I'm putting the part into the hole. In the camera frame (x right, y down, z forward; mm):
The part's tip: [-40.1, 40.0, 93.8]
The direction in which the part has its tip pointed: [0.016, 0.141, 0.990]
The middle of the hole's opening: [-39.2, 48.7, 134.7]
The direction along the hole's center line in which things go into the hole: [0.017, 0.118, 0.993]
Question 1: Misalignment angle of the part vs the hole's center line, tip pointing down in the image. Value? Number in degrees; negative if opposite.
+1.4
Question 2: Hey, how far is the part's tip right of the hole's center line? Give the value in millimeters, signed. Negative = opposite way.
-0.2
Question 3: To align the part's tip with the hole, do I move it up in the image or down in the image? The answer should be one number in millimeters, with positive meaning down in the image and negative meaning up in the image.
+3.8
